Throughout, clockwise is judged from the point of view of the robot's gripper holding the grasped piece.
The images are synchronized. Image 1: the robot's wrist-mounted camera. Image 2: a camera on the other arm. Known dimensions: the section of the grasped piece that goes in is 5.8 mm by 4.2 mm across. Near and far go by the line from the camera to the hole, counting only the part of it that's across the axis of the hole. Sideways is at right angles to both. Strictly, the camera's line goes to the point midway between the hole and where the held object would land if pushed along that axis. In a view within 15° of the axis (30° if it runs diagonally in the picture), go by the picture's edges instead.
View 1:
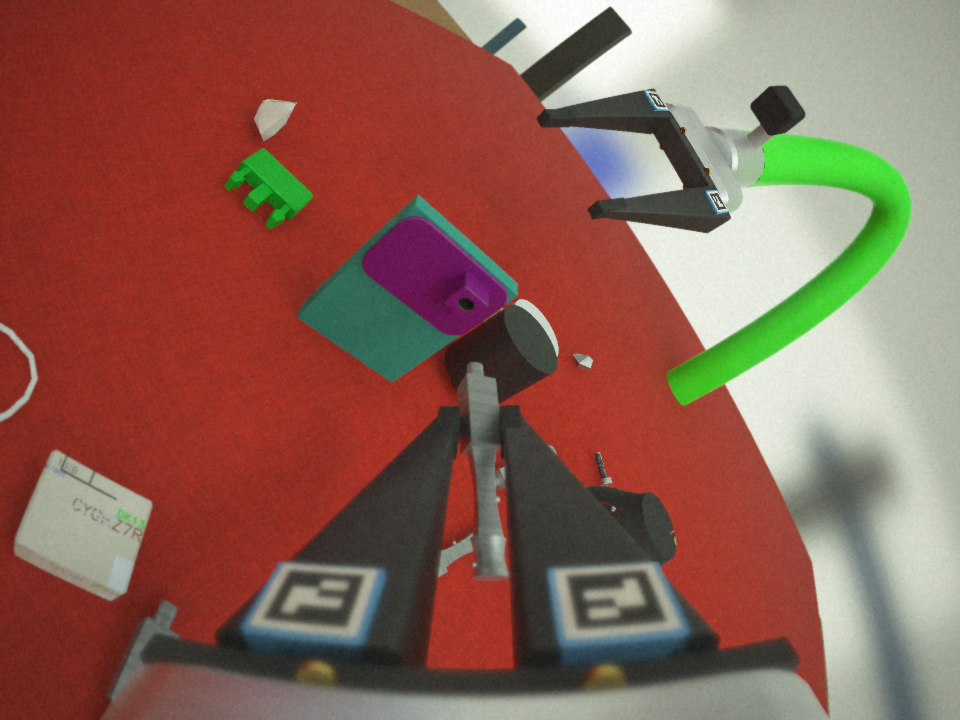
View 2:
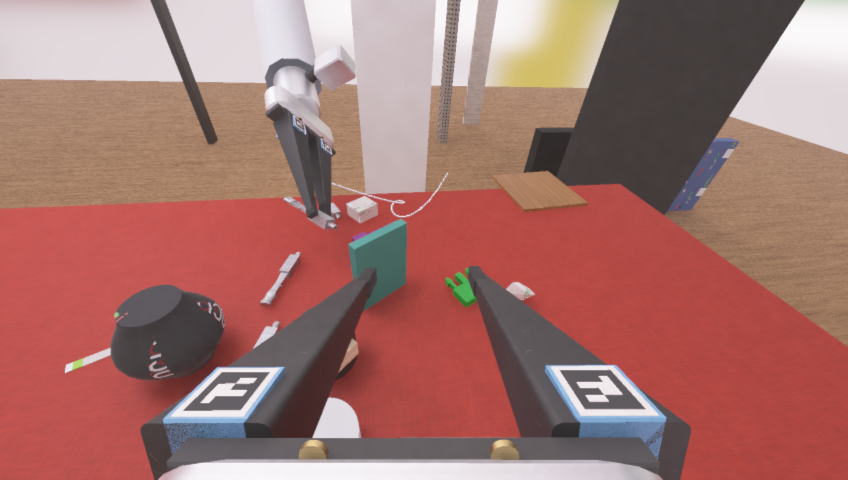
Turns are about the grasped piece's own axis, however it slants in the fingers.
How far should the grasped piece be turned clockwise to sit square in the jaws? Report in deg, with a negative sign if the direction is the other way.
-24.3
